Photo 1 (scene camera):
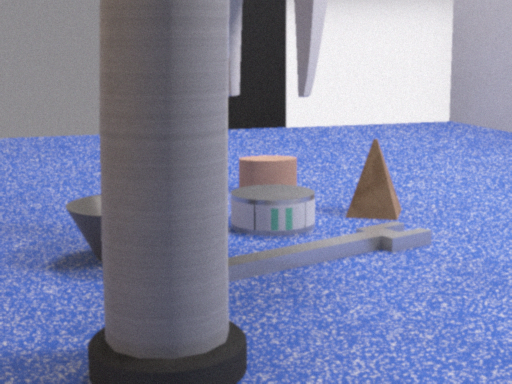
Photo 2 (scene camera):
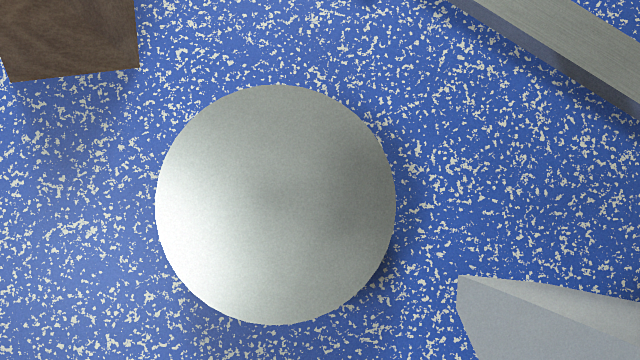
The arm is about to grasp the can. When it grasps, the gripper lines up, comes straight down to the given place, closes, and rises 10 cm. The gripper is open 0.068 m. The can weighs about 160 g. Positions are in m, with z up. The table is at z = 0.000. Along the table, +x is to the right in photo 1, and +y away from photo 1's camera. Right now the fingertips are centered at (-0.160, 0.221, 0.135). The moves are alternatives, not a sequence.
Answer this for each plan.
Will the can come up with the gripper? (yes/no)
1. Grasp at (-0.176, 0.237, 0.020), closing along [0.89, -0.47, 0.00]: no
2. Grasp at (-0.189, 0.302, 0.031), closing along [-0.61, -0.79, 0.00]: no
